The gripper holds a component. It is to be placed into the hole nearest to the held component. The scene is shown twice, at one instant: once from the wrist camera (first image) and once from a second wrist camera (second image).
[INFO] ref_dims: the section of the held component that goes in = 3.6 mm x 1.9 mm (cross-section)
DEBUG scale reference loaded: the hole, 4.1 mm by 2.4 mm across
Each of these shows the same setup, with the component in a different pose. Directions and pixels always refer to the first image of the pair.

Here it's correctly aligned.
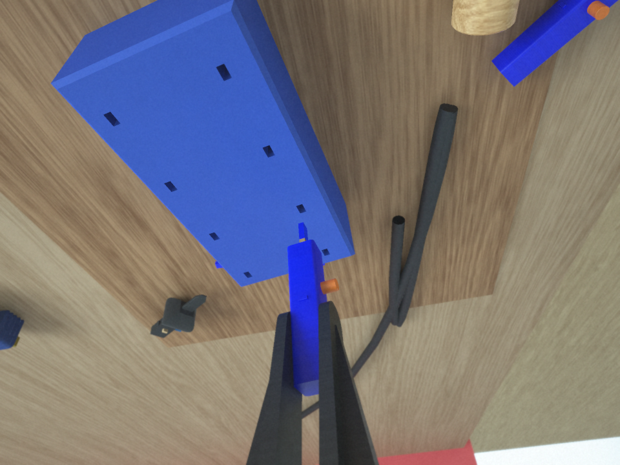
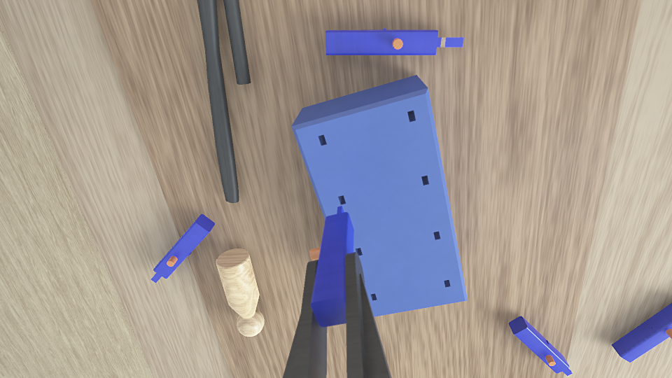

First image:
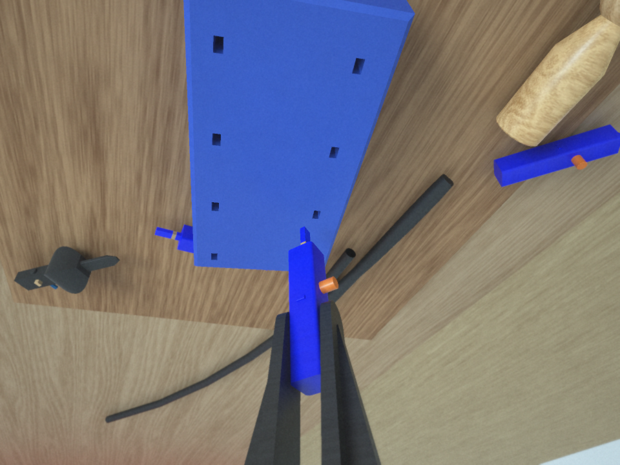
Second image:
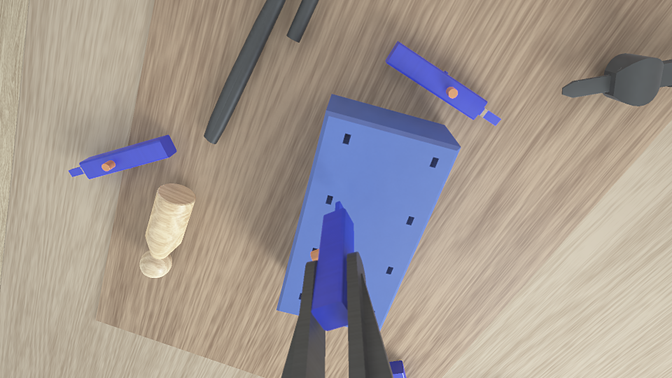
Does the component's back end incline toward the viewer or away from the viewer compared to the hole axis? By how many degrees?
Toward, 4°
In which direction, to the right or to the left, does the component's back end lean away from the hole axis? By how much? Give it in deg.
Left, 1°

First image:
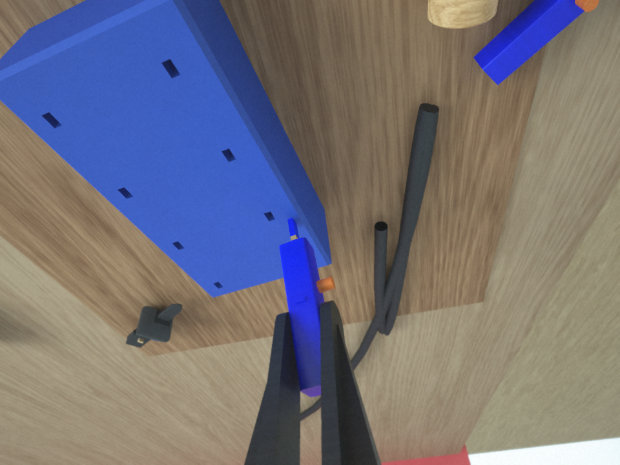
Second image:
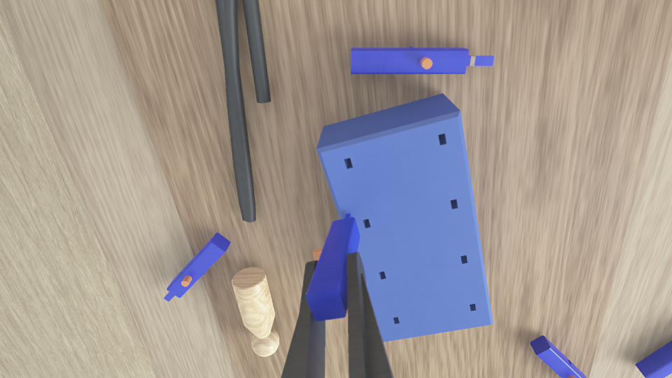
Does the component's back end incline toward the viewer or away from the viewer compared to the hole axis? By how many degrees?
Away, 5°
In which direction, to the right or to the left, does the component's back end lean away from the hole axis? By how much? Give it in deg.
Right, 5°
